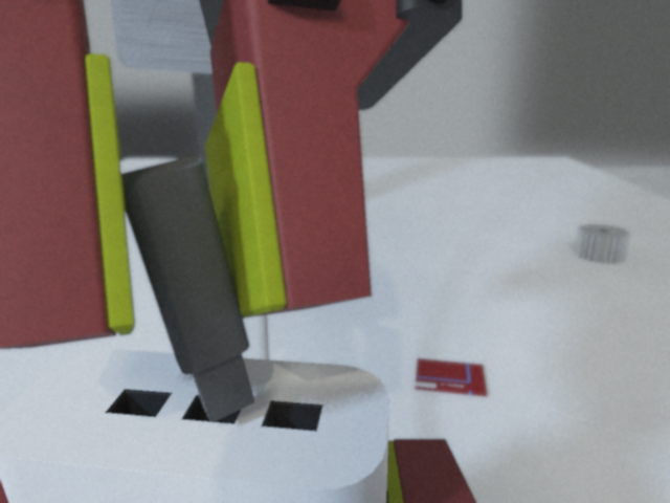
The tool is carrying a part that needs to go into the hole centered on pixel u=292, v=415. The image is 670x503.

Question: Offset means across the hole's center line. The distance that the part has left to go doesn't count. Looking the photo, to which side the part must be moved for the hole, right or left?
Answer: Right
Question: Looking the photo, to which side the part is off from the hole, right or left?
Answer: Left
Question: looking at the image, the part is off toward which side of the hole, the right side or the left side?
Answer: the left side
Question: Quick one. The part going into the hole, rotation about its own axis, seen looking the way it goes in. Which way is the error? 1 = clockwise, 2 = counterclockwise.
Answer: 2
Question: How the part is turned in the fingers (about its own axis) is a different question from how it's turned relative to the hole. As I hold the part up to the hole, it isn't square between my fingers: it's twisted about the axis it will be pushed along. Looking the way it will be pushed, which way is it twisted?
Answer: Counterclockwise
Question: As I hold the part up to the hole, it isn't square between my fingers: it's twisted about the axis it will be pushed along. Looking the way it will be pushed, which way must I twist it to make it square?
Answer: Clockwise
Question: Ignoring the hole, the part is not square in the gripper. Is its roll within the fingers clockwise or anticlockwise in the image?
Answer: Anticlockwise
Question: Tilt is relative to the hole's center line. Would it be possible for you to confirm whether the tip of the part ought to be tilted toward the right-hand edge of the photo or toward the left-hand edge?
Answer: It ought to be tilted toward the left-hand edge.
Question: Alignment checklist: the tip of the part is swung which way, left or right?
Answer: right
